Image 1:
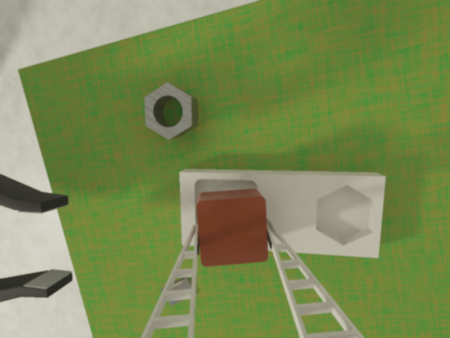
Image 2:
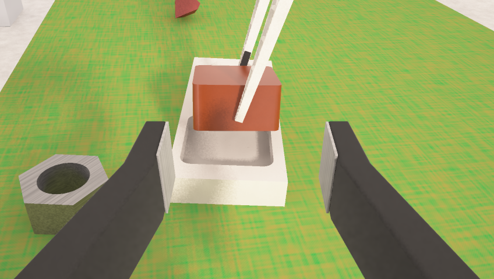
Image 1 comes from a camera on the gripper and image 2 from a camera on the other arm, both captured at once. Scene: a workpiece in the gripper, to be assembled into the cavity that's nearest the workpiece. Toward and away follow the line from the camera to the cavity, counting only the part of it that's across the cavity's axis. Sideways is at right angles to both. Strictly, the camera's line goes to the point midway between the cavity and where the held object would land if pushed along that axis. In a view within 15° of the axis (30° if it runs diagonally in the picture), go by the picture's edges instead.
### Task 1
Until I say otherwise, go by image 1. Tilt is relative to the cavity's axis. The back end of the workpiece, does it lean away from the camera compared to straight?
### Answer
No
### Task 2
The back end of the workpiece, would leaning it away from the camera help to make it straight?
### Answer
Yes
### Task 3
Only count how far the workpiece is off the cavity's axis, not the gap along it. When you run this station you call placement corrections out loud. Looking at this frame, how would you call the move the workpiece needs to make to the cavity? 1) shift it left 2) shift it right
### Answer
1
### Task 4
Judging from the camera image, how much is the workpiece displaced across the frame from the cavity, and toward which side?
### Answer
7 mm toward the right
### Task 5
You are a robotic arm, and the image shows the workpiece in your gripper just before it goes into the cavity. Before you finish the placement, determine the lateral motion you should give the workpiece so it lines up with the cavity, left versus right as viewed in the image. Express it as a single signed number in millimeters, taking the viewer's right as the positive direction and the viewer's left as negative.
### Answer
-7 mm
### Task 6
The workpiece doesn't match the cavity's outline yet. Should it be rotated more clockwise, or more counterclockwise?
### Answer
It should be rotated more clockwise.
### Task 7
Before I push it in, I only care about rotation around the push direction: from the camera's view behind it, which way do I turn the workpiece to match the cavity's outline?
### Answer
Clockwise
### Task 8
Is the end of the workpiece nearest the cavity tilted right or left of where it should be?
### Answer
left
